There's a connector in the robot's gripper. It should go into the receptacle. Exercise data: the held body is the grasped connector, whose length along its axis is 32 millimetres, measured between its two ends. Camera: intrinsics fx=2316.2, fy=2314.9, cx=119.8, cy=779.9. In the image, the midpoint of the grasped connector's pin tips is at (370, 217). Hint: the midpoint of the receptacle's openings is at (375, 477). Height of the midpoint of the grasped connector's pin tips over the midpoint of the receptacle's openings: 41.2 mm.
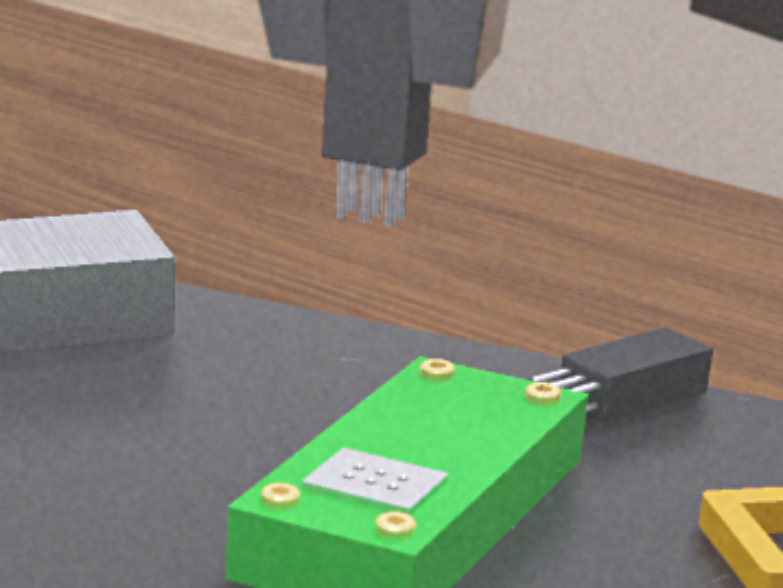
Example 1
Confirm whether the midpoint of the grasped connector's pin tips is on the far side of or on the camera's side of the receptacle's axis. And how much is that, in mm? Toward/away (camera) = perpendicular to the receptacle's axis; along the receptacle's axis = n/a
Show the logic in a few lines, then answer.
Tip at (370, 217), receptacle at (375, 477)
Gap along the axis ≈ 41.2 mm
Pushed straight in, it lands at (351, 498)
Its miss has a component of 23.0 px towards the camera
Scale that way ≈ 2.98 px/mm
Offset = 23.0 / 2.98 = 7.7 mm
=> 7.7 mm to the camera's side
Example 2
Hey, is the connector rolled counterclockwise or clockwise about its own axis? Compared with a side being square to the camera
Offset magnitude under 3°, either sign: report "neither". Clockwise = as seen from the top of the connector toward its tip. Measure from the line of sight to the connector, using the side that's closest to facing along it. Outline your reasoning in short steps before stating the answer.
Across its tip, its midline runs from (342, 212) to (397, 222)
Square to the camera, that would run from (340, 216) to (400, 218)
So it's rolled about 23° clockwise
=> Clockwise
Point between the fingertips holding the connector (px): (384, 54)
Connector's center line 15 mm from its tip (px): (377, 104)
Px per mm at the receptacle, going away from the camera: 2.9
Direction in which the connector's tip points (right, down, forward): [0.00, 0.84, 0.54]
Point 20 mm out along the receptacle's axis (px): (385, 347)
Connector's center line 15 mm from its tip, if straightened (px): (377, 104)
